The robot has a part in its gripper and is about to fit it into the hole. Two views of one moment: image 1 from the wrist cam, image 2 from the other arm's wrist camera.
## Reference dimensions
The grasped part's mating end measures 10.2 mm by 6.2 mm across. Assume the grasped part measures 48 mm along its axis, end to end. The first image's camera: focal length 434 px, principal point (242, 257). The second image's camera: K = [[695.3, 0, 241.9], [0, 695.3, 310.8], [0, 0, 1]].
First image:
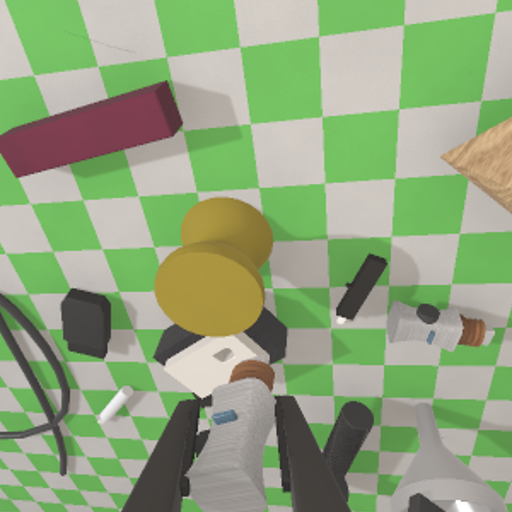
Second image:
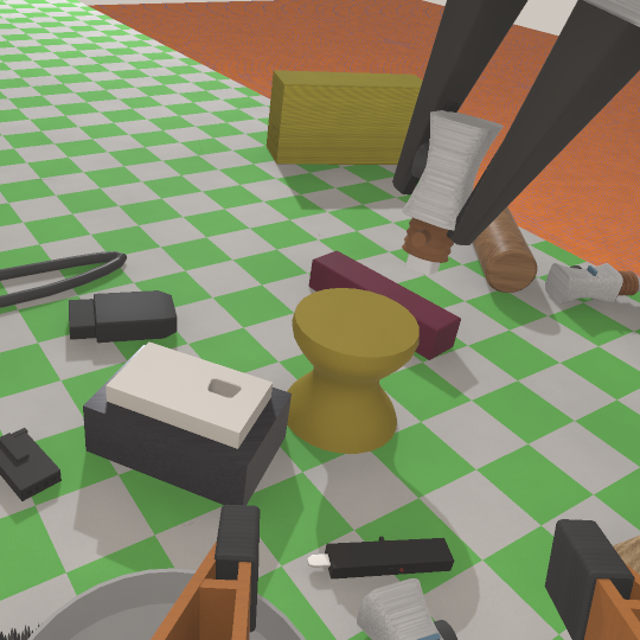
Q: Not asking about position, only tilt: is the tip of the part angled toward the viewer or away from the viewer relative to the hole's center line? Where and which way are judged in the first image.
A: away
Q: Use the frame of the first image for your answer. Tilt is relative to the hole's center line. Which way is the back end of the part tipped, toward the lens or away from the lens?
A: Toward the lens
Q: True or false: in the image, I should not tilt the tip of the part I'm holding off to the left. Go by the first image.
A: False
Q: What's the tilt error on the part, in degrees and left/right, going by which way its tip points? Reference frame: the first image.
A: 4° right
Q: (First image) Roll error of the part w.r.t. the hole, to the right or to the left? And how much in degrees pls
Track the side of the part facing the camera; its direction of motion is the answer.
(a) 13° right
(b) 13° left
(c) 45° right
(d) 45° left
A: a
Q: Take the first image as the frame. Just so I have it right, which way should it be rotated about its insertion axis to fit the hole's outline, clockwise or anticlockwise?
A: Anticlockwise
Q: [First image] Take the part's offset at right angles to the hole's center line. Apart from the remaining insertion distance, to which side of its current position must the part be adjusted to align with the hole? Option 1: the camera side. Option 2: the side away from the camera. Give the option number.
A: 2
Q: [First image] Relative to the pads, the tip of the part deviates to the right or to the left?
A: right
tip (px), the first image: (255, 364)
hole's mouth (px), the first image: (224, 355)
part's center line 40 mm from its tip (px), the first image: (230, 465)
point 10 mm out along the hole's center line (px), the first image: (221, 370)
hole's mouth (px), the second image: (223, 388)
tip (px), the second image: (420, 268)
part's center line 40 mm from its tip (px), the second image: (458, 147)
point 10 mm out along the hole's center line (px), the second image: (225, 365)
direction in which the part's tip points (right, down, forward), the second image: [-0.17, 0.88, 0.45]
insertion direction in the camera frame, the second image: [-0.07, 0.84, 0.54]
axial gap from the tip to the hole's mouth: 52 mm
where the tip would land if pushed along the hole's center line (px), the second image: (390, 392)
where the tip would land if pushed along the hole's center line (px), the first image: (269, 273)
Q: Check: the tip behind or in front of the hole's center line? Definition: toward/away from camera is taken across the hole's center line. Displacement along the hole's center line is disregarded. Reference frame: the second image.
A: behind
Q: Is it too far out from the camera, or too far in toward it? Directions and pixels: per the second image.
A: Too far out from the camera, 13 mm.
